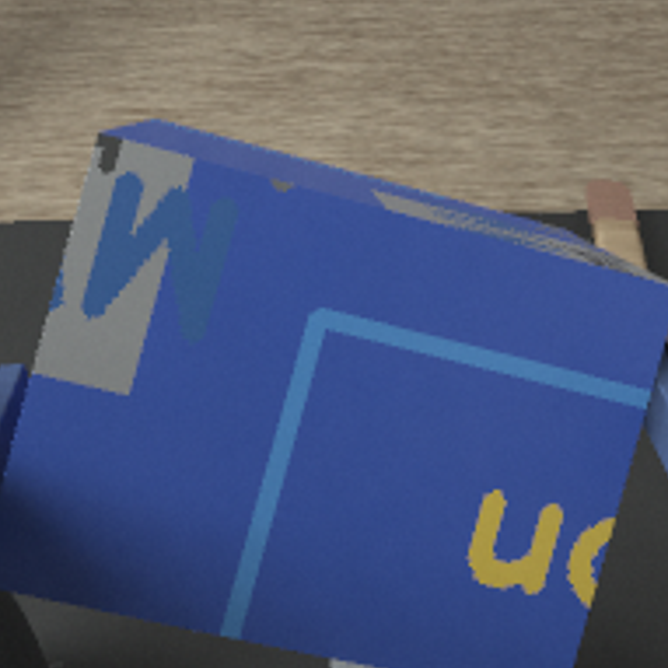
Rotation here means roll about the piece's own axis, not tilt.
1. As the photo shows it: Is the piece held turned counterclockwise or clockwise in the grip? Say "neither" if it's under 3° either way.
Clockwise

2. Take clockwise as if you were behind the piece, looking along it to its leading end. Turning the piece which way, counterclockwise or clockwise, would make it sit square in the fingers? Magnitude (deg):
Counterclockwise, 19°

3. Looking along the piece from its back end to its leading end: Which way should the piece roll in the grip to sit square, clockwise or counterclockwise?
Counterclockwise
